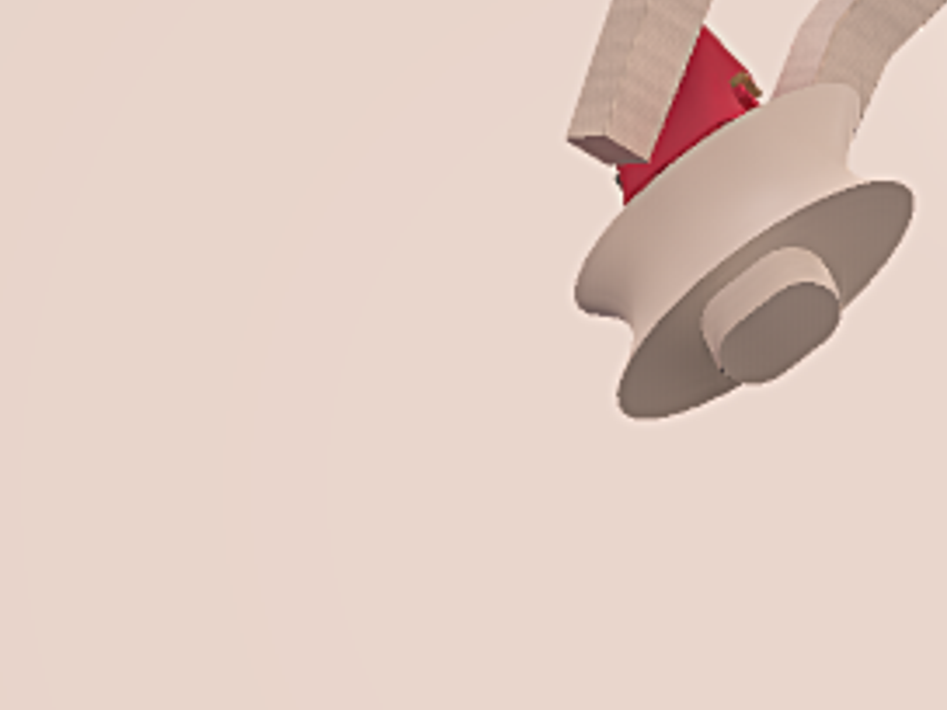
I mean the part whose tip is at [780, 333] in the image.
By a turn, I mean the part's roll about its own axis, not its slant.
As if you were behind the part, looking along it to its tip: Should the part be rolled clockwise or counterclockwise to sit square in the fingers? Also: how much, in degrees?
Clockwise, 13°
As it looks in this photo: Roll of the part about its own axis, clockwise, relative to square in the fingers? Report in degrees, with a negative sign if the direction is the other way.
13
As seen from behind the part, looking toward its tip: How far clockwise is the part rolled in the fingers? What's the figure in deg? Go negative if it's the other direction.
-13
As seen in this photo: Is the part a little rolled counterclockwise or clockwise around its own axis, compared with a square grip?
Clockwise
